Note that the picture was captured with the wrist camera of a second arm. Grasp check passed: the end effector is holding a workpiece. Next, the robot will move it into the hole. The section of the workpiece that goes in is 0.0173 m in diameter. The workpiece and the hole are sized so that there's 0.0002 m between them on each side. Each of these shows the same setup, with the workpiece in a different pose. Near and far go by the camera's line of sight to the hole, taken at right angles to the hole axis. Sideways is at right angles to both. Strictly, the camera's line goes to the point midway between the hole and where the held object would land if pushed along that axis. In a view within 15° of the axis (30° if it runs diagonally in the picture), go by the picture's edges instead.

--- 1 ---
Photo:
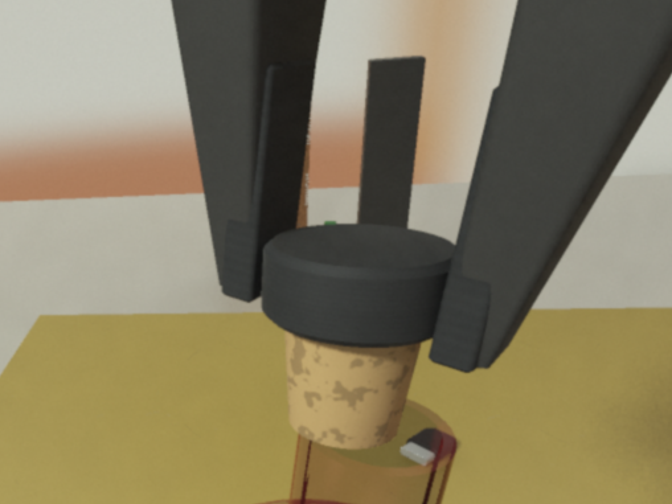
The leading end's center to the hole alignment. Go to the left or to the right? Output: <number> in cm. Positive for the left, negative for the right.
-0.47
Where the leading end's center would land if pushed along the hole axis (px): [341, 426]

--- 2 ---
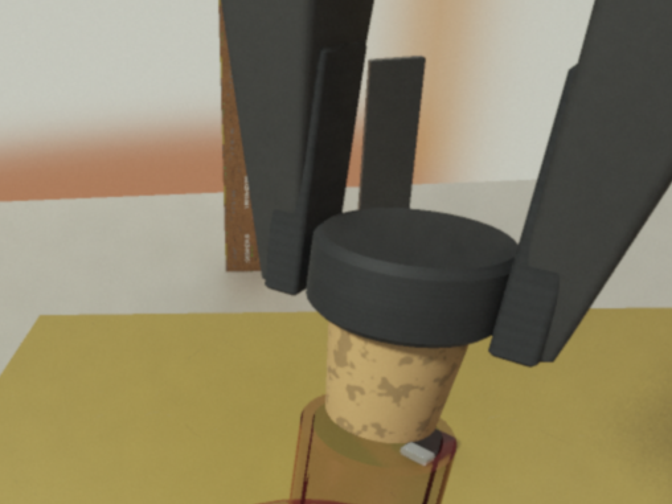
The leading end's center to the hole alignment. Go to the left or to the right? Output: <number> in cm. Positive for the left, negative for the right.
0.00
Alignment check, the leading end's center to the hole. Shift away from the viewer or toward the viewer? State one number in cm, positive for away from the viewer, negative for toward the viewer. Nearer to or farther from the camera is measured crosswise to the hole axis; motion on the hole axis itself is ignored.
0.00
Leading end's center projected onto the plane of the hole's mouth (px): [376, 428]

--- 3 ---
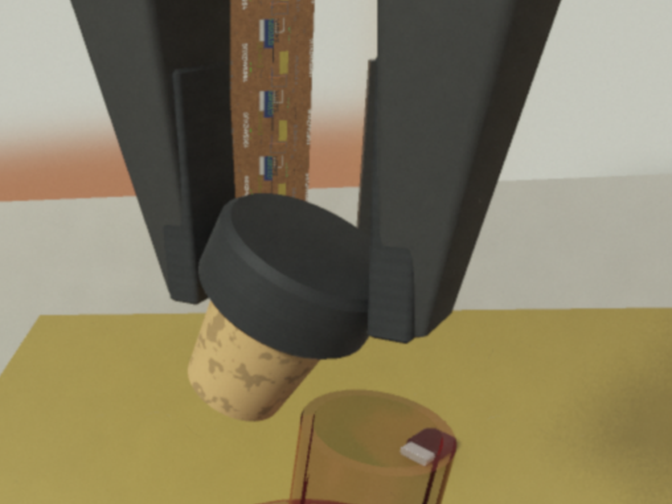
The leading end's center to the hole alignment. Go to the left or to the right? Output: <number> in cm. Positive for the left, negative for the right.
-2.07
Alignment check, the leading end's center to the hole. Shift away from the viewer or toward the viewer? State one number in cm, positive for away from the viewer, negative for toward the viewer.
-0.21
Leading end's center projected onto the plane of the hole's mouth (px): [233, 399]

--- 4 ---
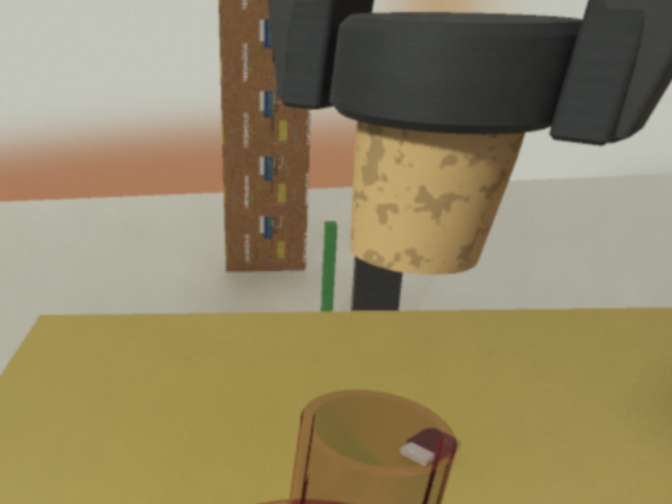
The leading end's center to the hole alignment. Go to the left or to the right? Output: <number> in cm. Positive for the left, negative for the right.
-0.01
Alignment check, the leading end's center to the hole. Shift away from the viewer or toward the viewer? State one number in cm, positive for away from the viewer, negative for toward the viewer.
0.00
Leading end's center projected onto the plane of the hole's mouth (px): [375, 428]

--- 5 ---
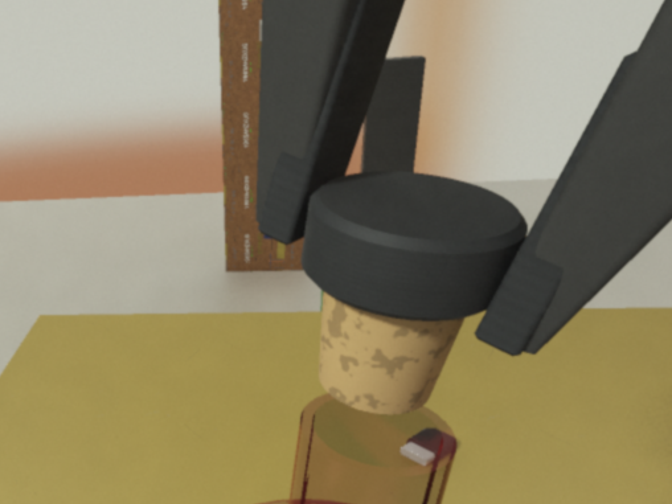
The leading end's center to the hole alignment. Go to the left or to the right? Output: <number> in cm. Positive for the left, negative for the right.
-0.16
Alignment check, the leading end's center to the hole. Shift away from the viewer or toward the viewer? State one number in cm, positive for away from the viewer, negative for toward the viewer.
-0.06
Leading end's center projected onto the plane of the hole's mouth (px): [365, 424]

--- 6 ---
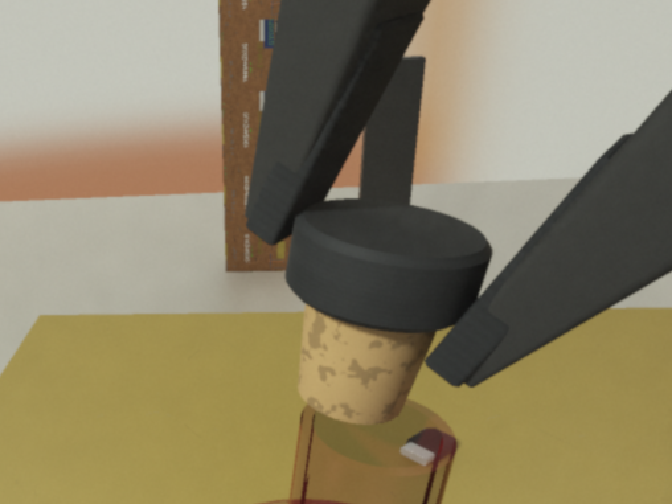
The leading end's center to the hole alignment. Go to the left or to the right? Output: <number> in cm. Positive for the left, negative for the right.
-0.45
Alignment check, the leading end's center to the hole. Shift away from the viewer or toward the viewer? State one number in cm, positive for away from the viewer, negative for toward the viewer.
-0.34
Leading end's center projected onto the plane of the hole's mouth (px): [346, 410]

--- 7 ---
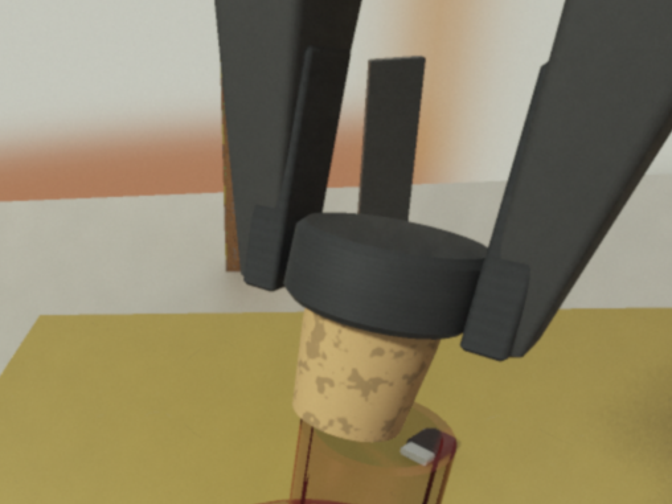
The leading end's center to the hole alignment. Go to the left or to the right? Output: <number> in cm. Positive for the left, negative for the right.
-0.44
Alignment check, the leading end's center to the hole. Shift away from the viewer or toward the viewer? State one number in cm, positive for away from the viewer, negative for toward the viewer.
+0.20
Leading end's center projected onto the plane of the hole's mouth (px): [343, 429]

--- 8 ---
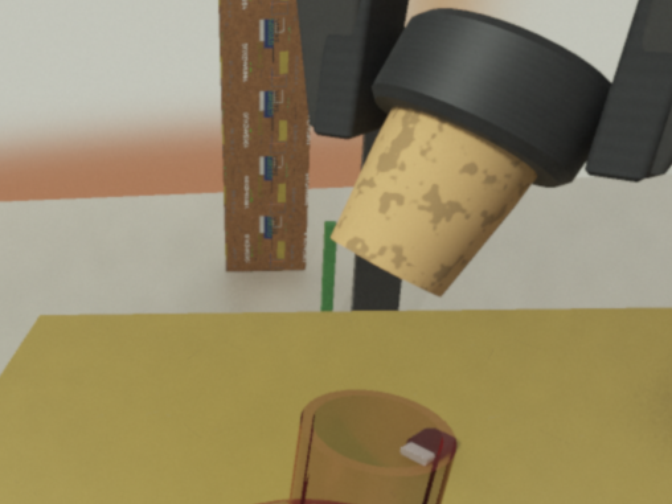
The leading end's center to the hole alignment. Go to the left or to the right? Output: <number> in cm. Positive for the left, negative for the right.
-0.29
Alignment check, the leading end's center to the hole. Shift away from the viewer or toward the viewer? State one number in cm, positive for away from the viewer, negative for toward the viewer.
+0.25
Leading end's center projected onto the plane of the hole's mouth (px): [353, 433]
